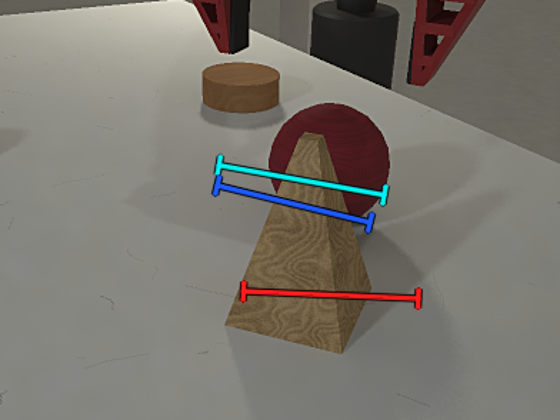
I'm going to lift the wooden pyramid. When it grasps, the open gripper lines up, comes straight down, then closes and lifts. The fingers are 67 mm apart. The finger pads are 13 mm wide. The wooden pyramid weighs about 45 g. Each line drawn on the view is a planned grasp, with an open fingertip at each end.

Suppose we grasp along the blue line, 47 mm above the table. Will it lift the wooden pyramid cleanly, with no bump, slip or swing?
Yes
